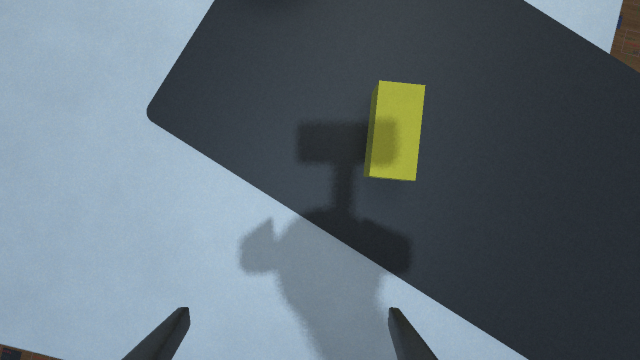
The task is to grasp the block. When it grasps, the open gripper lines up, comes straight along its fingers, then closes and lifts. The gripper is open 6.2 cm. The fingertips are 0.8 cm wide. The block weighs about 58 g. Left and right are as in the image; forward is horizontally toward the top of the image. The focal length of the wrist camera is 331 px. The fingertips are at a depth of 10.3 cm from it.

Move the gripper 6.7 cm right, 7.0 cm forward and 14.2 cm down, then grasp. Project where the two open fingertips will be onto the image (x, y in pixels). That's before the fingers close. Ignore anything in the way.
(355, 143) and (439, 143)

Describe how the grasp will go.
It's held firmly, and lifts cleanly.
